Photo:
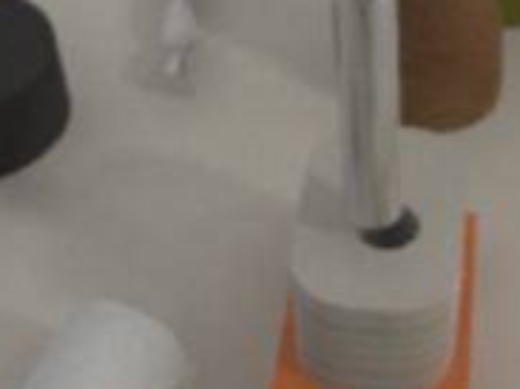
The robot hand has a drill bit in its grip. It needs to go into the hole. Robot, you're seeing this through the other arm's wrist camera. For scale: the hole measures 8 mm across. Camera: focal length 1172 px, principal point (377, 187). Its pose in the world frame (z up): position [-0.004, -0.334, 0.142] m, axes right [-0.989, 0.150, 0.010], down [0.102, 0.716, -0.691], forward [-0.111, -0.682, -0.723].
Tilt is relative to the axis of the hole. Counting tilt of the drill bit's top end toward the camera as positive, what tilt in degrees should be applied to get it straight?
15.5°
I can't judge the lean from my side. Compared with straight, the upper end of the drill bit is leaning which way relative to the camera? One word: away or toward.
away
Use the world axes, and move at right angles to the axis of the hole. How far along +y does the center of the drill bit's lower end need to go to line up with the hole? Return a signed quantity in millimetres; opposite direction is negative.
-0.7
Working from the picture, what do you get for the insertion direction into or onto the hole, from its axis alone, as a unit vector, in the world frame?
[0.00, 0.00, -1.00]
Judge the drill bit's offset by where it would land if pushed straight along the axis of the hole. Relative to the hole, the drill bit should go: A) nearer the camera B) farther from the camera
B
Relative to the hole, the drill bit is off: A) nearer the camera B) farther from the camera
A
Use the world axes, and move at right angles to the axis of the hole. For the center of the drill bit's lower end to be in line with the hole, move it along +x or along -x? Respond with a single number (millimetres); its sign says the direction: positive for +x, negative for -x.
-2.0
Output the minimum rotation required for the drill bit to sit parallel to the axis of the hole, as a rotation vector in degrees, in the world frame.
[-16, 0, 0]
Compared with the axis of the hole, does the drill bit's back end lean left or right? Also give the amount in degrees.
2.6° left
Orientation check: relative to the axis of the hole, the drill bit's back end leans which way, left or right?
left
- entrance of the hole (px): (387, 225)
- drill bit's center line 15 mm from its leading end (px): (368, 112)
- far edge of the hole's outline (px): (387, 202)
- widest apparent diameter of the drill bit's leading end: 46 px
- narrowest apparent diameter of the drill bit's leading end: 25 px
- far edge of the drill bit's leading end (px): (373, 205)
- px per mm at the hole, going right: 7.7
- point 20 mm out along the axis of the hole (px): (389, 111)
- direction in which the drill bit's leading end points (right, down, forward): [0.03, 0.86, 0.51]
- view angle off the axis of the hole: 41.9°
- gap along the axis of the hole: 2.6 mm
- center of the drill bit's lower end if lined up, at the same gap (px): (387, 211)
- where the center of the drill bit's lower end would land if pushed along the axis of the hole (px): (372, 230)
